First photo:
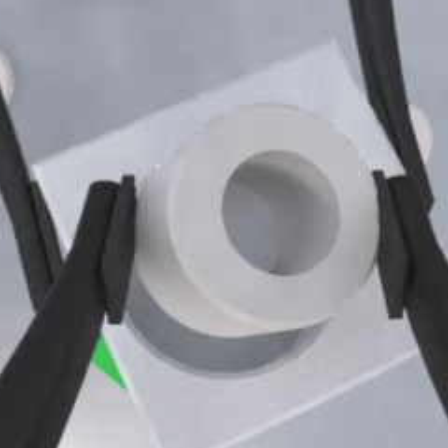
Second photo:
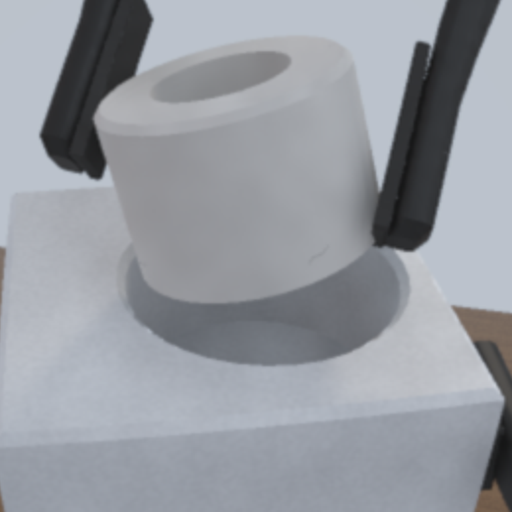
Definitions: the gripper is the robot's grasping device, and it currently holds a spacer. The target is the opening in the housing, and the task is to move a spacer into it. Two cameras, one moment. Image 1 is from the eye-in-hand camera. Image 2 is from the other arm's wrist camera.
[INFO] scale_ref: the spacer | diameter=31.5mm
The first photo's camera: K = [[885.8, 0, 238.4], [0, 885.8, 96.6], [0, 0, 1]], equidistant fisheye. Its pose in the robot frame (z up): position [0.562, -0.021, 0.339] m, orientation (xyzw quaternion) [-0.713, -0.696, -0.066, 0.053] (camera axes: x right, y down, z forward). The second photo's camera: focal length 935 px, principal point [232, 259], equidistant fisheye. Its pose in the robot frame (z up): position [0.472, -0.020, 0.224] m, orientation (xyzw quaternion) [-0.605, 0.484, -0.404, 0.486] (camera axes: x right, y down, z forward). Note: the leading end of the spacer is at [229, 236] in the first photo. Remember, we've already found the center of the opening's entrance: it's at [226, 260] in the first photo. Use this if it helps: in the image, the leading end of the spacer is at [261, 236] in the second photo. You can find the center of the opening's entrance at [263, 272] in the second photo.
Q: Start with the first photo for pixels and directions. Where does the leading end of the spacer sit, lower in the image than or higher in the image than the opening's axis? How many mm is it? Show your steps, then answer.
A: Leading end at [229, 236], opening at [226, 260]
Gap along the axis ≈ 7.1 mm
Pushed straight in, it lands at [226, 244]
Its miss has a component of 15.5 px up in the image
Scale that way ≈ 5.99 px/mm
Offset = 15.5 / 5.99 = 2.6 mm
=> 2.6 mm higher

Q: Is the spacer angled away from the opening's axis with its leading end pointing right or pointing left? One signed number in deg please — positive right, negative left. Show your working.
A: Leading end at [229, 236]
20 mm back along its center line: [277, 214]
If it were straight, that would be at [238, 209]
The difference has a component of 40.1 px right
At about 7.37 px/mm, that's 40.1 / 7.37 = 5.4 mm
Its back end leans asin(5.4 / 20) = 16° that way, so its leading end points left
=> -16

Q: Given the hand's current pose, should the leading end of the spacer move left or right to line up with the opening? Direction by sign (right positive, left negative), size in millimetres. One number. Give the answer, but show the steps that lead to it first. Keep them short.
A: Leading end at [229, 236], opening at [226, 260]
Gap along the axis ≈ 7.1 mm
Pushed straight in, it lands at [226, 244]
Its miss has a component of 0.2 px left
Scale that way ≈ 6.1 px/mm
Offset = 0.2 / 6.1 = 0.0 mm
=> 0.0
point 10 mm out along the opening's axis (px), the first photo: [230, 250]
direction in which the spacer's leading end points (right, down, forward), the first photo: [-0.34, 0.30, 0.89]
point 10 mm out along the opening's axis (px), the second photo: [266, 207]
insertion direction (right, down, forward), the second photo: [-0.02, 0.84, 0.54]
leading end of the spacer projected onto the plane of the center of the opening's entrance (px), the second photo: [258, 283]

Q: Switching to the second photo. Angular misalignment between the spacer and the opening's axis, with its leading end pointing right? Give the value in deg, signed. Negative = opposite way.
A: 15

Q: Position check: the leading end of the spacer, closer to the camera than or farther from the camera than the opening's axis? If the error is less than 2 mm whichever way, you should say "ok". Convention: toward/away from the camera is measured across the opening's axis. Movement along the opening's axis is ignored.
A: closer
